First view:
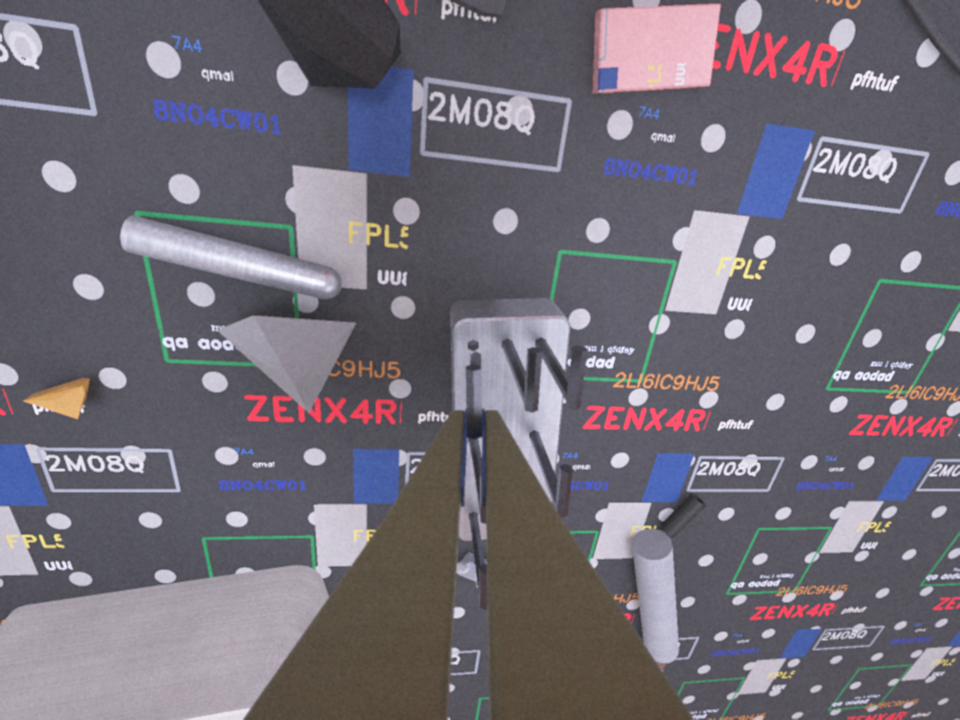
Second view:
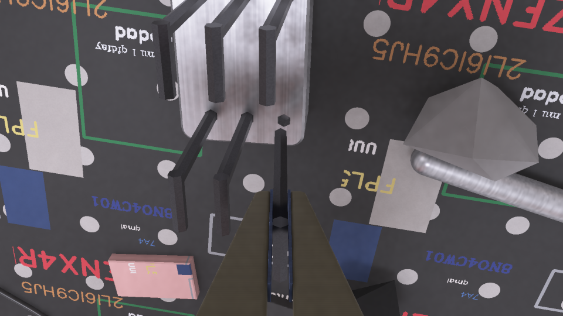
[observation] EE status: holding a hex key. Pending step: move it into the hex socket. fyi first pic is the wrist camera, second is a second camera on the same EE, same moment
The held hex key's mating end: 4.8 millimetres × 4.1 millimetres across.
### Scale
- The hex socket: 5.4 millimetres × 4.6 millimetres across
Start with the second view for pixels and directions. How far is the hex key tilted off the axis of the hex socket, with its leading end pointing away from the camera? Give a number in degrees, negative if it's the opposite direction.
-2
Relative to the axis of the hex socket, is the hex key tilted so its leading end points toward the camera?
Yes
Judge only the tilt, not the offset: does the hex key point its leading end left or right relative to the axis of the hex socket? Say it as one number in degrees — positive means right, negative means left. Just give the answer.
-7
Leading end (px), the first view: (476, 356)
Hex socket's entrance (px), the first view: (473, 345)
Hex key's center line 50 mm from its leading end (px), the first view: (474, 424)
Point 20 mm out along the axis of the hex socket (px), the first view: (478, 367)
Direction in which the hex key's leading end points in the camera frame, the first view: [-0.02, -0.39, 0.92]
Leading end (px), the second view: (280, 133)
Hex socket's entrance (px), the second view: (283, 120)
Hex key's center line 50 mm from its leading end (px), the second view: (280, 225)
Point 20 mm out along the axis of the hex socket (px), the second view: (277, 145)
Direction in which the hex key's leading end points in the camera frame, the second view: [0.00, -0.54, 0.84]
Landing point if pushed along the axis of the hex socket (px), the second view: (283, 120)
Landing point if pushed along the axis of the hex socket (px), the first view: (473, 345)
